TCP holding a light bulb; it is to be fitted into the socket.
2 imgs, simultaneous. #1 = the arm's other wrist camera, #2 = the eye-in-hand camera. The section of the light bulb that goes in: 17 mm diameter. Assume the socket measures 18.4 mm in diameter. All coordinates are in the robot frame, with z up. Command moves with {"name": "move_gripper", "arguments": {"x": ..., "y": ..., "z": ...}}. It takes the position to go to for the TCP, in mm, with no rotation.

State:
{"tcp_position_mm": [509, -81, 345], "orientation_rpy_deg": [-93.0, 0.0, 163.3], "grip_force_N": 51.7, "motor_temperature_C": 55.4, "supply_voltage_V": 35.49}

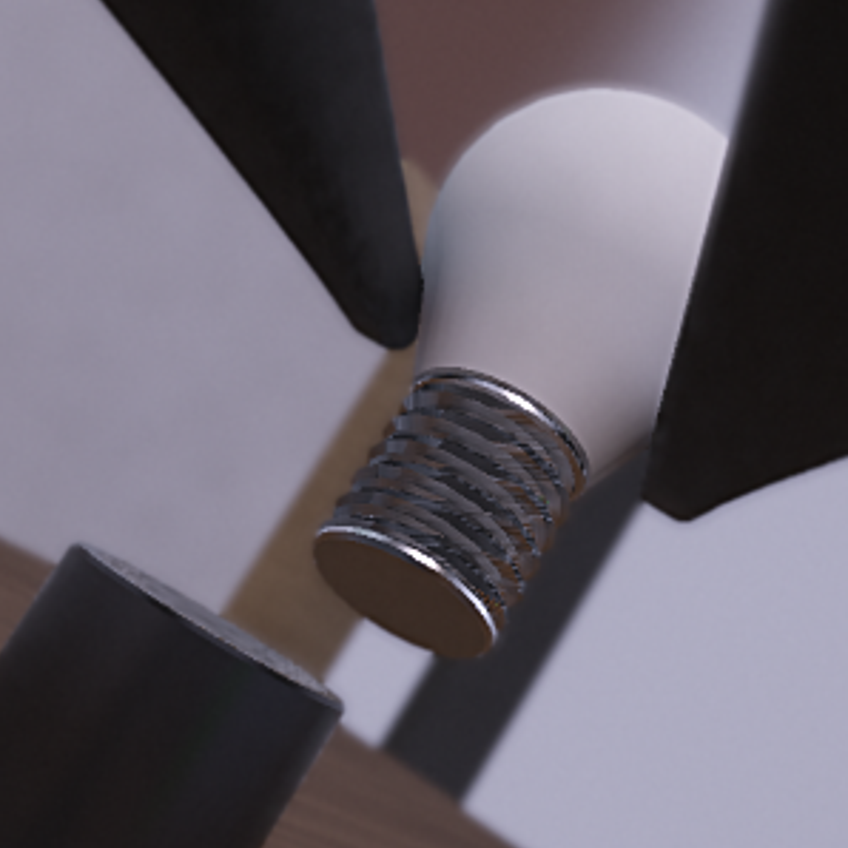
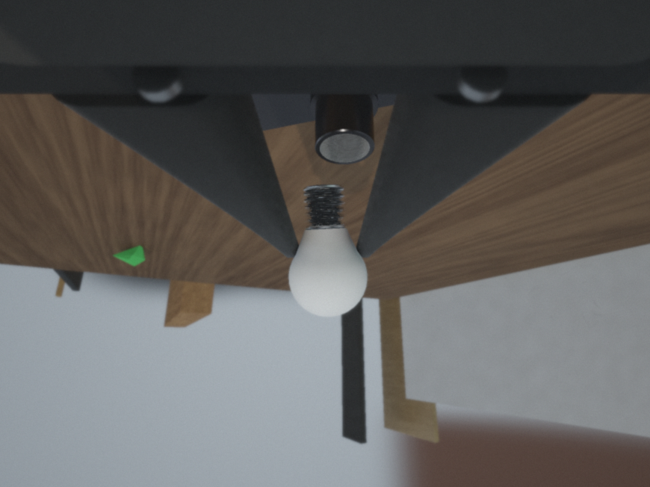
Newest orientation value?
[-93.0, 0.0, 163.3]

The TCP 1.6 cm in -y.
{"name": "move_gripper", "arguments": {"x": 509, "y": -97, "z": 345}}
